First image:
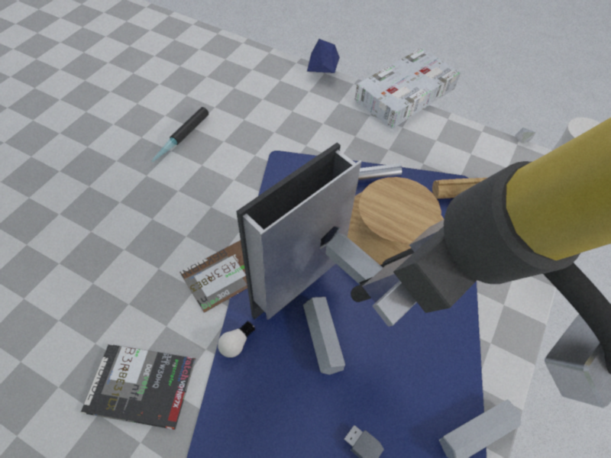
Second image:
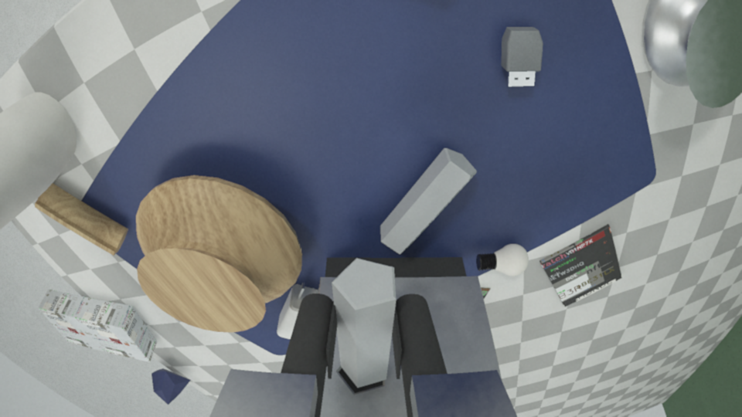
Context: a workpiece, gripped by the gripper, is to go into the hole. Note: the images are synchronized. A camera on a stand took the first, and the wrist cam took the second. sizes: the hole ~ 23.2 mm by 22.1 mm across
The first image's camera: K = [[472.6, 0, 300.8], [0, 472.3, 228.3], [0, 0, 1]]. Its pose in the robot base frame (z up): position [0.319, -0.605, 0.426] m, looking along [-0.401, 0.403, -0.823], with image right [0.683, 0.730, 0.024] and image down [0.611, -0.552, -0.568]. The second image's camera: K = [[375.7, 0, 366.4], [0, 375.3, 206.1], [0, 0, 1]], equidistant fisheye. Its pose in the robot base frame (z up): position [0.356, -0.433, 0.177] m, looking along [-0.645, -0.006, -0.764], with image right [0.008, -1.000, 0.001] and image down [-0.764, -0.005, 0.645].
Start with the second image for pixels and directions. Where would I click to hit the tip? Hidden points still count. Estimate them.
x=365, y=367

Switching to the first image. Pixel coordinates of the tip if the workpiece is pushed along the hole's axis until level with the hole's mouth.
x=328, y=237

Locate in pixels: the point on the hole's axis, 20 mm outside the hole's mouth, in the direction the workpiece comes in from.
x=346, y=251

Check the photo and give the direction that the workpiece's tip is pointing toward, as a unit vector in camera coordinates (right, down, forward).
[-0.68, -0.61, 0.40]

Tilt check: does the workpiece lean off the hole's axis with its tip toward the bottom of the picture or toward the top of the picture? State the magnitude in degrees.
0 deg

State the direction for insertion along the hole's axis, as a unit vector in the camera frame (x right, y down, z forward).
[-0.68, -0.61, 0.40]

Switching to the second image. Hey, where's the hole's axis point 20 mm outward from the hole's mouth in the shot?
x=362, y=353

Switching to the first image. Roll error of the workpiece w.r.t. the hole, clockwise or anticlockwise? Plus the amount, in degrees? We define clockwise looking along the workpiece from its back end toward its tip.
0 deg

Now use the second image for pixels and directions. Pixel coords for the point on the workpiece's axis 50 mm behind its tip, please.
x=366, y=310

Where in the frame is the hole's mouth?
x=362, y=371

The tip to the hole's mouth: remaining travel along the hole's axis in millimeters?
6 mm

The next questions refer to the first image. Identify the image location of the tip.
x=333, y=242

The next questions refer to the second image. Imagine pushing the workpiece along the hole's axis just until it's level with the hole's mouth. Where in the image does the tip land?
x=365, y=372

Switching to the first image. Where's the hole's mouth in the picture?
x=329, y=236

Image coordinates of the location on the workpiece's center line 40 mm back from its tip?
x=369, y=273

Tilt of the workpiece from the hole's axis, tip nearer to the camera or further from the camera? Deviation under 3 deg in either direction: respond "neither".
neither
